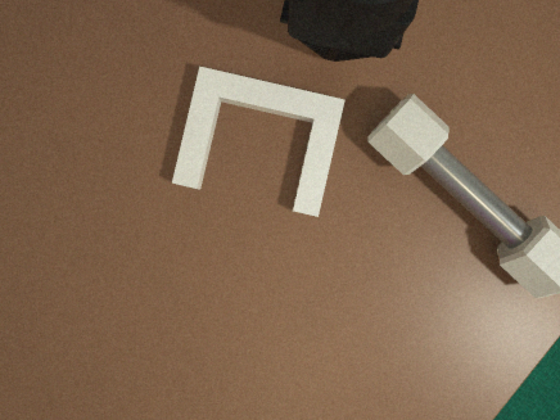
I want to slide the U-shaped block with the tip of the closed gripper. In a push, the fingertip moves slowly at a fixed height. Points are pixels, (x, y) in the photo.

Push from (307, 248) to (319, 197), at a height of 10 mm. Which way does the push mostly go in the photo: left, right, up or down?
up

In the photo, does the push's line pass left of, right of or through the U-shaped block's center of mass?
Right of it

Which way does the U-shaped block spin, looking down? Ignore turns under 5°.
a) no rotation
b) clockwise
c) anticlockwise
c
